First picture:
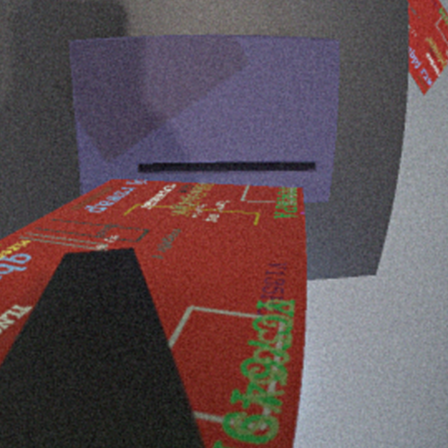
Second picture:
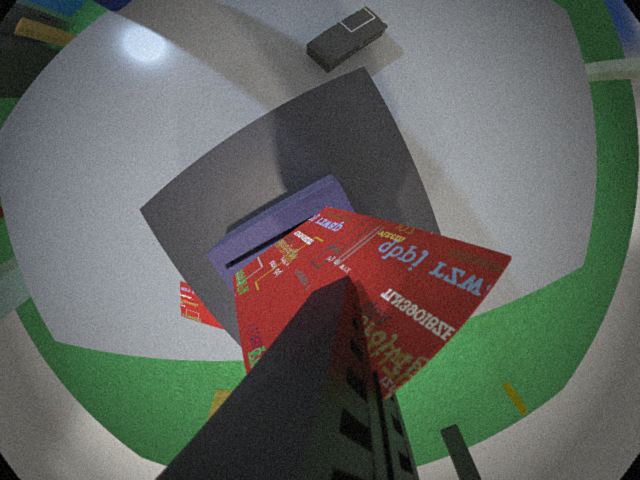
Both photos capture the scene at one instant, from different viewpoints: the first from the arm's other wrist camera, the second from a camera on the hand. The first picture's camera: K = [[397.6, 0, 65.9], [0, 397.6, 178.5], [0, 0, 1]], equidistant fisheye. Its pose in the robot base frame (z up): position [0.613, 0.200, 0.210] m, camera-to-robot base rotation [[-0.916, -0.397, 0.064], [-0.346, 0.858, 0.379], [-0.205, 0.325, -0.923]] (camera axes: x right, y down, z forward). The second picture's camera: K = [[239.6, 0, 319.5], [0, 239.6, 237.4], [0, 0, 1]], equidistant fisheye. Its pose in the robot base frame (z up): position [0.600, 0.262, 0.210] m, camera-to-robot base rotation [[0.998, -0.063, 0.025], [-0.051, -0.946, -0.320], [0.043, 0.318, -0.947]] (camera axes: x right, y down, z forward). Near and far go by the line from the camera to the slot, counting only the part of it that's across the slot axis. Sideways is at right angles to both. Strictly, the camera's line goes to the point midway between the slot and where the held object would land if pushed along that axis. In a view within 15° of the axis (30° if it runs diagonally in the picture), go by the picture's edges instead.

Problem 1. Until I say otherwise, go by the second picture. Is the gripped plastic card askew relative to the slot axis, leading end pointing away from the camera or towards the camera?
away
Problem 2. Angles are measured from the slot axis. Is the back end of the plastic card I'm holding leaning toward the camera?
Yes.
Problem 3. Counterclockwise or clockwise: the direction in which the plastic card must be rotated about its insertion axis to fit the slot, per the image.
clockwise
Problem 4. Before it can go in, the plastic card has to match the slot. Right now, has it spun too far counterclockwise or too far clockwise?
counterclockwise
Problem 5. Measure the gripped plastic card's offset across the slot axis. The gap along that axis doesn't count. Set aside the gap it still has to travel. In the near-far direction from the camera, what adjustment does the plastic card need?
Move it farther from the camera.
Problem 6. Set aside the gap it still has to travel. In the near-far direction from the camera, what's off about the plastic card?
It's too near the camera.
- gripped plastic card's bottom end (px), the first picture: [202, 184]
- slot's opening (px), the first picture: [230, 167]
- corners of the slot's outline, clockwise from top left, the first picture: [137, 163], [316, 161], [315, 170], [138, 173]
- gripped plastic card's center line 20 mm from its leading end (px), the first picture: [183, 206]
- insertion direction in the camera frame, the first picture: [0.21, -0.33, 0.92]
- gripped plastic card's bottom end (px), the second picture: [280, 241]
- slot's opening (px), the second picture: [267, 244]
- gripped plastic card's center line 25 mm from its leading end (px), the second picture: [295, 256]
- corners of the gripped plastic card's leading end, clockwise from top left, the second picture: [234, 273], [324, 207], [325, 209], [235, 275]
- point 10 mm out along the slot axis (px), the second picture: [264, 251]
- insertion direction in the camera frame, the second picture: [-0.04, -0.32, 0.95]
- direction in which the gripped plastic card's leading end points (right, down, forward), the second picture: [-0.37, -0.21, 0.91]
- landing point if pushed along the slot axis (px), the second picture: [283, 233]
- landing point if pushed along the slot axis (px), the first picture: [198, 170]
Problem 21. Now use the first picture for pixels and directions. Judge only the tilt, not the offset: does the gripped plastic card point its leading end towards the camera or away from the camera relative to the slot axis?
away
